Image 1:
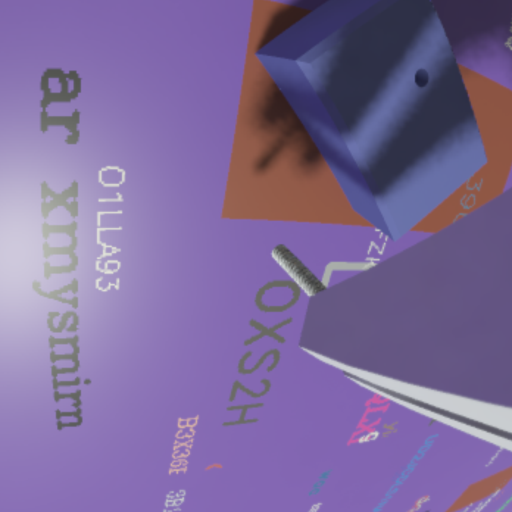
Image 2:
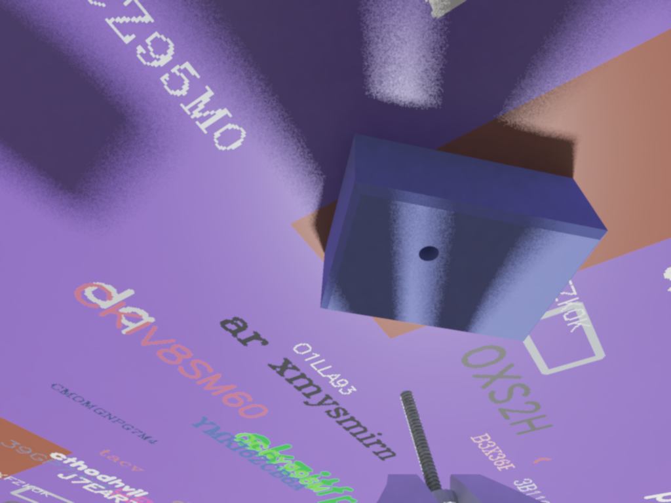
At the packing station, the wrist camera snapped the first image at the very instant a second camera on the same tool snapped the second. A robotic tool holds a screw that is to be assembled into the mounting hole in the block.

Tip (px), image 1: (278, 250)
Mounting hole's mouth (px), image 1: (421, 78)
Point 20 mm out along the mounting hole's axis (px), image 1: (509, 106)
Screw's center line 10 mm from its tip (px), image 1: (311, 285)
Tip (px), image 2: (405, 393)
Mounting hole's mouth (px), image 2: (428, 253)
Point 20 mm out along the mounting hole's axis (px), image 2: (445, 348)
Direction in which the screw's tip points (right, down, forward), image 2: [-0.15, -0.63, 0.76]
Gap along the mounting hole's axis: 0.0013 m
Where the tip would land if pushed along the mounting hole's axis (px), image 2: (405, 388)
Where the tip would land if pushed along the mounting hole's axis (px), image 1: (275, 247)
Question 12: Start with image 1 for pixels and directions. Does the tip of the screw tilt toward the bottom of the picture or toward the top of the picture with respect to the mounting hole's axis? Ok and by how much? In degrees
2.0° up
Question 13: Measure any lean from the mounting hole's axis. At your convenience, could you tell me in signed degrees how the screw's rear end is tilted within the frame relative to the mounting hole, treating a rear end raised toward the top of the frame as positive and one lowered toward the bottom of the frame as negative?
-2.0°
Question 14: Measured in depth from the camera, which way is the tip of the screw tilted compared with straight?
Toward the camera
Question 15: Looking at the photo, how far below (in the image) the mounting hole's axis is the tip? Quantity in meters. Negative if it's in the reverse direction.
0.0396
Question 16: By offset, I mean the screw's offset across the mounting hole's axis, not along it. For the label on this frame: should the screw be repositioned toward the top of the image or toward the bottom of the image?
Top
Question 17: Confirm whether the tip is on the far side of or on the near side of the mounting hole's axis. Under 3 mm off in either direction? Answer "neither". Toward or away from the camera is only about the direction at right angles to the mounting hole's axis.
Near side
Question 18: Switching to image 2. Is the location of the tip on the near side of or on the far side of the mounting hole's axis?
Far side
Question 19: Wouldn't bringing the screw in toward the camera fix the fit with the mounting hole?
Yes
